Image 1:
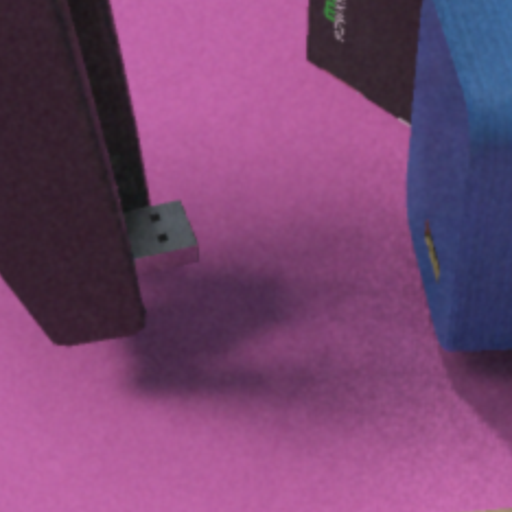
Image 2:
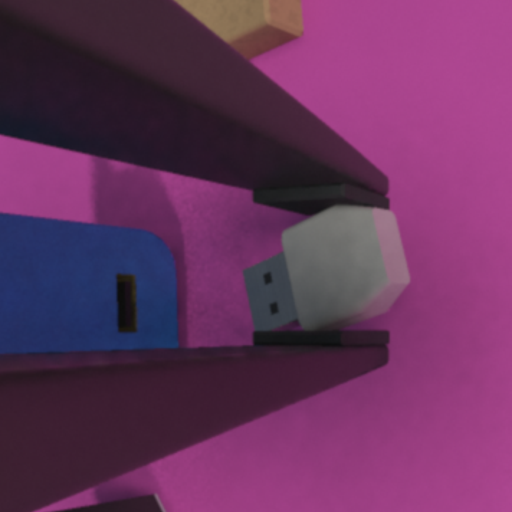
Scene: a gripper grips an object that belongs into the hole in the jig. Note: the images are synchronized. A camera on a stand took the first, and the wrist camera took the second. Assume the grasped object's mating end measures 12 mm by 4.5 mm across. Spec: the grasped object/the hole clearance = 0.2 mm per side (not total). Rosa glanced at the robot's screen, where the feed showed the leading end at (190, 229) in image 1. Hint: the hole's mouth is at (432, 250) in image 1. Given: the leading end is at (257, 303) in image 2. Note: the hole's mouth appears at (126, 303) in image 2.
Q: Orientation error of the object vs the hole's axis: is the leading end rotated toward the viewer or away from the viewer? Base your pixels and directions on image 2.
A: Toward
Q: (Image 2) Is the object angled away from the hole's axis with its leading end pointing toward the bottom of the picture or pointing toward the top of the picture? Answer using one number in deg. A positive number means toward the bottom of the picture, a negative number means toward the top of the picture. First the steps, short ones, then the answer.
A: Leading end at (257, 303)
30 mm back along its center line: (390, 246)
If it were straight, that would be at (392, 287)
The difference has a component of 40.9 px toward the top of the picture
At about 6.5 px/mm, that's 40.9 / 6.5 = 6.3 mm
Its tail end leans asin(6.3 / 30) = 12° that way, so its leading end points toward the bottom of the picture
Answer: +12
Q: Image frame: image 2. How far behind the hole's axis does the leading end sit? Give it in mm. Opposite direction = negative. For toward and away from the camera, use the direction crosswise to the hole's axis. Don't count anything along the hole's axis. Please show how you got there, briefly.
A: Image 2: leading end at (257, 303), hole at (126, 303)
Image 1: leading end at (190, 229), hole at (432, 250)
Let g be the gap along the axis, d the offset away from image 2's camera, and s the offset downward in image 2
s ≈ 3.3 mm
In image 2 it looks 21.3 mm out along the axis: 0.58 g + 0.82 d - 0.01 s = 21.3
In image 1 it looks 42.5 mm out along the axis: 0.98 g + 0.12 d + 0.15 s = 42.5
Solving: g = 43.4 mm, d = -4.7 mm
Answer: -4.7
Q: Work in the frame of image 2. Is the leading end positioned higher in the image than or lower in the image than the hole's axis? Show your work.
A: Leading end at (257, 303), hole at (126, 303)
Gap along the axis ≈ 43.3 mm
Pushed straight in, it lands at (110, 321)
Its miss has a component of 15.8 px toward the bottom of the picture
Scale that way ≈ 4.86 px/mm
Offset = 15.8 / 4.86 = 3.3 mm
Answer: Lower
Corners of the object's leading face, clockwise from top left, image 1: (180, 198), (198, 244), (199, 262), (181, 216)
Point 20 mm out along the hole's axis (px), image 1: (321, 255)
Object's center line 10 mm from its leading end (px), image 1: (136, 242)
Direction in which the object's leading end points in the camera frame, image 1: [0.97, -0.18, 0.17]
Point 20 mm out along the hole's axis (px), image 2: (188, 294)
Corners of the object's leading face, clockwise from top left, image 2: (241, 270), (259, 271), (273, 336), (254, 336)
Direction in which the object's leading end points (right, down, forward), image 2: [-0.79, 0.28, 0.55]
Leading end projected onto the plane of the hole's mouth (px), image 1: (429, 219)
